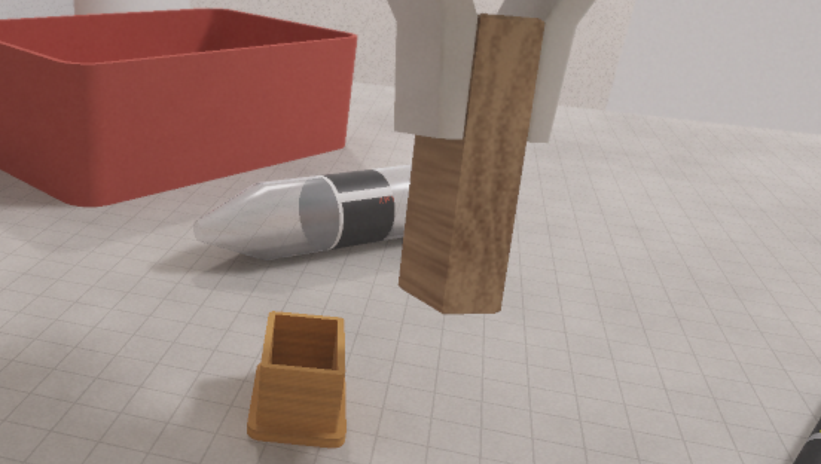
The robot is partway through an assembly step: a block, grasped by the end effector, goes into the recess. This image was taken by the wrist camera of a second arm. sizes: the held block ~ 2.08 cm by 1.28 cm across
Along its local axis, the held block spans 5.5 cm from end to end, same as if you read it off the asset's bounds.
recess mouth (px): (304, 340)
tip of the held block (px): (446, 301)
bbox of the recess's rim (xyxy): [267, 314, 338, 370]
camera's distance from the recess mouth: 17.9 cm
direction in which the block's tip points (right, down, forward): [-0.05, 0.96, 0.29]
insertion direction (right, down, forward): [-0.06, 0.88, 0.48]
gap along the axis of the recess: 16.9 mm
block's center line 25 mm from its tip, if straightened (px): (469, 186)
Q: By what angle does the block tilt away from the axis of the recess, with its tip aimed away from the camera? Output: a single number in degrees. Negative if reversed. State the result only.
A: -12
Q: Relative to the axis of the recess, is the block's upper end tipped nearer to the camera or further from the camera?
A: further
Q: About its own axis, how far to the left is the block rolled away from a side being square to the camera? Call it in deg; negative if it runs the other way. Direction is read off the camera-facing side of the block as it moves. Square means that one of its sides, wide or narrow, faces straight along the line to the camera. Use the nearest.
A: -29
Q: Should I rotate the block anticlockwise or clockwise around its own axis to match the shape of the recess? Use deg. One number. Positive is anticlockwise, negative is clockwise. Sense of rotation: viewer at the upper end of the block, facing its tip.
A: -19
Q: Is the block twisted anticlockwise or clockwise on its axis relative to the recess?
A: anticlockwise
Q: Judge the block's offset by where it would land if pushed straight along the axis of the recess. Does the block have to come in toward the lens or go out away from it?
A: out
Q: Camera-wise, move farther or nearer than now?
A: Farther
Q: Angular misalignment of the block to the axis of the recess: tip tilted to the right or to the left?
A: right
